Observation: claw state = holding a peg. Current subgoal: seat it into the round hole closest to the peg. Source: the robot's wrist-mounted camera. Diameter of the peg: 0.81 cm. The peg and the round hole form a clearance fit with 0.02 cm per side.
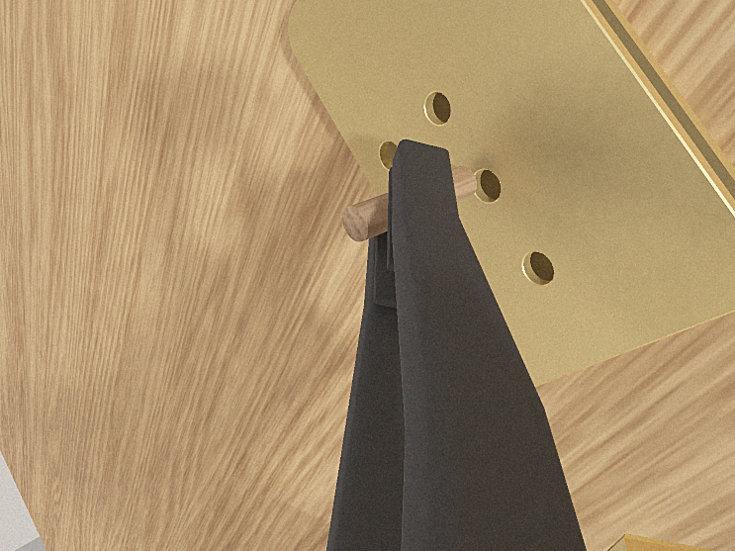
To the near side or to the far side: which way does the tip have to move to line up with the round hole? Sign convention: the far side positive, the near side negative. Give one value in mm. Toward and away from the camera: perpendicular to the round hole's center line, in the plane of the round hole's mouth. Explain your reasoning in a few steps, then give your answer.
Tip at [463, 181], round hole at [485, 186]
Gap along the axis ≈ 4.8 mm
Pushed straight in, it lands at [475, 177]
Its miss has a component of 6.0 px to the far side
Scale that way ≈ 3.07 px/mm
Offset = 6.0 / 3.07 = 2.0 mm
Final answer: -2.0
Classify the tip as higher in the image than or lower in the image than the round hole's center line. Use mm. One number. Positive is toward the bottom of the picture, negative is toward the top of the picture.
-3.1
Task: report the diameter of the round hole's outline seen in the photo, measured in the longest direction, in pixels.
34 px
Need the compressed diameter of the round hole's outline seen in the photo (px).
26 px
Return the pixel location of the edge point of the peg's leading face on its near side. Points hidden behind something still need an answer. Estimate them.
[475, 177]
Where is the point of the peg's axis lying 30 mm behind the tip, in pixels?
[378, 215]
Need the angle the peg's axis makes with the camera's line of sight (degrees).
42°
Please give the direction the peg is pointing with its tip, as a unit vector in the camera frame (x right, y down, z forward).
[0.73, -0.27, 0.63]
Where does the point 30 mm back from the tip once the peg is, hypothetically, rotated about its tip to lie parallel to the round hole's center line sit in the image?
[378, 215]
